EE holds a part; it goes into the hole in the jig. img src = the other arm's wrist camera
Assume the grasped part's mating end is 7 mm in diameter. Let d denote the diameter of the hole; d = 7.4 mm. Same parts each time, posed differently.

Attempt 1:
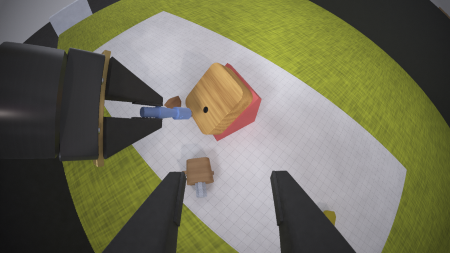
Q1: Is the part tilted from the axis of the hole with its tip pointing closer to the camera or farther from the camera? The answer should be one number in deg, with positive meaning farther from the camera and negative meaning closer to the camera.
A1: 1
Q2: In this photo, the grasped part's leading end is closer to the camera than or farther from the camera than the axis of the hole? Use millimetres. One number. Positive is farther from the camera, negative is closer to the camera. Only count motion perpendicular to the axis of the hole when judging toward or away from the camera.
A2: 6.9

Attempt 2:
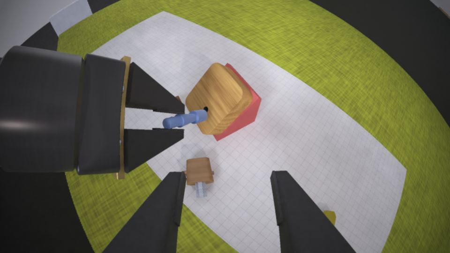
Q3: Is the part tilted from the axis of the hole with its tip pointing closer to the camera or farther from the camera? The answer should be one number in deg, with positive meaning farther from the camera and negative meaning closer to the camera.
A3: 11
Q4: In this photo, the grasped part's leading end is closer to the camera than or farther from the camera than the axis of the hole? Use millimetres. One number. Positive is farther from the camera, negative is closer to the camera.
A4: -4.9

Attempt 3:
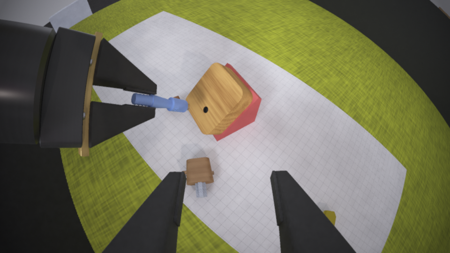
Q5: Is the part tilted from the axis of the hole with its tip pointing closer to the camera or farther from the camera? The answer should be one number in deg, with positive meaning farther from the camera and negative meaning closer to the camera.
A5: 0
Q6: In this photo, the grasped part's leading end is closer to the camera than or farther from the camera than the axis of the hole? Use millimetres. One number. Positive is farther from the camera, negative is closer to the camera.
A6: 0.0

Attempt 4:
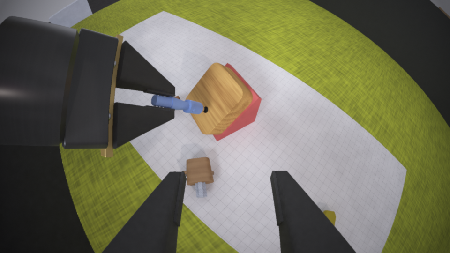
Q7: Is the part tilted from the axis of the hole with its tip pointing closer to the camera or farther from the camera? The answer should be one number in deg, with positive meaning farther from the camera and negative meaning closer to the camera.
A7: 1
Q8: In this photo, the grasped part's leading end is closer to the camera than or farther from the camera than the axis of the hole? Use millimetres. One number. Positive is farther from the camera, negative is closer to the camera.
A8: -5.3

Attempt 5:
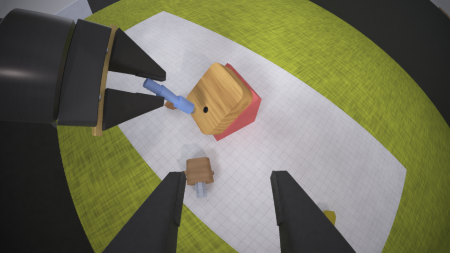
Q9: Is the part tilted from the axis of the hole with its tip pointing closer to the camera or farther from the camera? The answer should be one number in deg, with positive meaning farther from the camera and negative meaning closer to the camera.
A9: -10
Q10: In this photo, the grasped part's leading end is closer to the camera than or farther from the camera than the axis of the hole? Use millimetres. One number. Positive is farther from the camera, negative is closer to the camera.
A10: -0.5

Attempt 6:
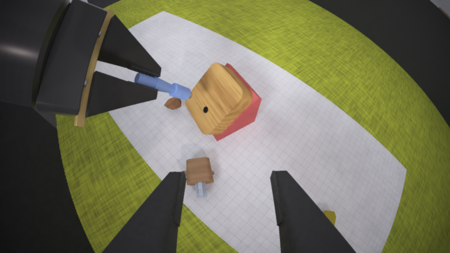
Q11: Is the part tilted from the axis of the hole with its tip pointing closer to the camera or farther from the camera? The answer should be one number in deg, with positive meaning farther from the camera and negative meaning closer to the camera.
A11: -1
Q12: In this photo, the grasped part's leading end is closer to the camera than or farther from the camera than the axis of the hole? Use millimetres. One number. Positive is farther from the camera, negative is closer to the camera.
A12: -1.4

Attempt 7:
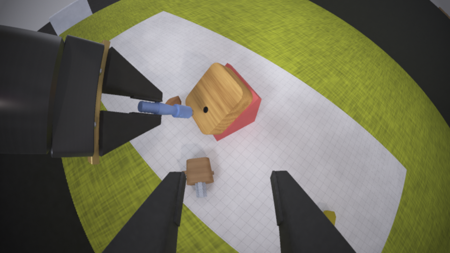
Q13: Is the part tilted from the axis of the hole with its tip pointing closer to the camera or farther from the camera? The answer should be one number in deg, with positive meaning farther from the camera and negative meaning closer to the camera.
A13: 0
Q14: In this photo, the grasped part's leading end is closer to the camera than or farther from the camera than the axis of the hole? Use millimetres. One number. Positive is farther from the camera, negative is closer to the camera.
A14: 0.1

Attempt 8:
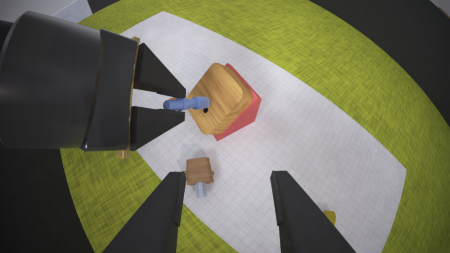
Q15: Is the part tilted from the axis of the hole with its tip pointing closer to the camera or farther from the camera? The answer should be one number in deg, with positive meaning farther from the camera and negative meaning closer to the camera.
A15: 6
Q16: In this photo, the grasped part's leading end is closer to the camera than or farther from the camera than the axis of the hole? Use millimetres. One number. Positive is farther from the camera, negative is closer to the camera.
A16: -2.9
